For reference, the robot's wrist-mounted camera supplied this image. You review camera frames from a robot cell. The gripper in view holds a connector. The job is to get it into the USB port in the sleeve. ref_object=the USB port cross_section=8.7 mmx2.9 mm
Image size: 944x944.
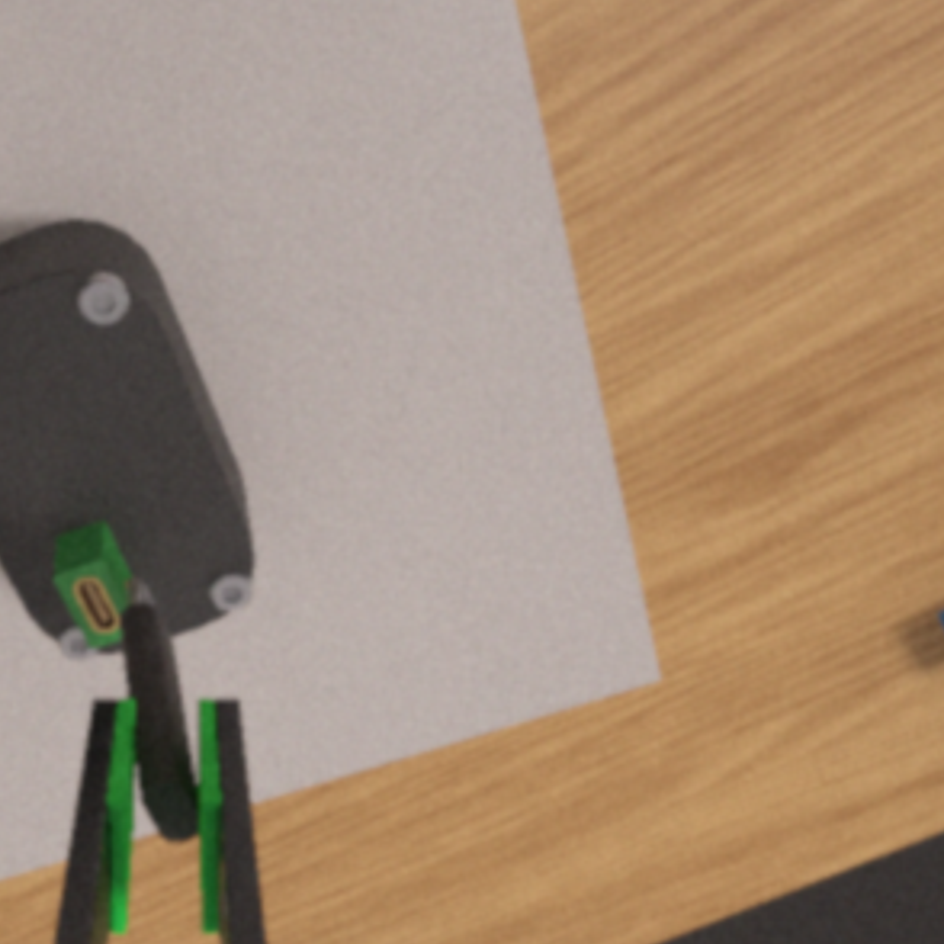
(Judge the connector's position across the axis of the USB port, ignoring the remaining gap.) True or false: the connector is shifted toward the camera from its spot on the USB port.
True
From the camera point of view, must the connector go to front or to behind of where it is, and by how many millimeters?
To behind, 2.9 mm
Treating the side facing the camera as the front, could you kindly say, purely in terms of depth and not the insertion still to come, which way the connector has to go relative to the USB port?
Toward the back
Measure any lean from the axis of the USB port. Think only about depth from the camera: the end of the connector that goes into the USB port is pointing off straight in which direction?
Toward the camera
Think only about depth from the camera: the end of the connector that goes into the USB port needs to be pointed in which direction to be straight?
Away from the camera
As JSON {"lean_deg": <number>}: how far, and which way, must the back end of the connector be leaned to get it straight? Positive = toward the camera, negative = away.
{"lean_deg": 3}
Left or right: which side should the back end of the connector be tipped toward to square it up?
Left
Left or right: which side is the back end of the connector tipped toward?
Right
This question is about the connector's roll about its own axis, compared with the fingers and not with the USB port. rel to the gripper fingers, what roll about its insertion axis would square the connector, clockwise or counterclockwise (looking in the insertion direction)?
clockwise
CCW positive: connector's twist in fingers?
+20°
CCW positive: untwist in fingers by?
-20°
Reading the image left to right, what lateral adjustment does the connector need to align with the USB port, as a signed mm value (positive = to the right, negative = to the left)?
-6.2 mm
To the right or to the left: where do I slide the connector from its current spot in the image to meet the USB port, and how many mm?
To the left, 6.2 mm
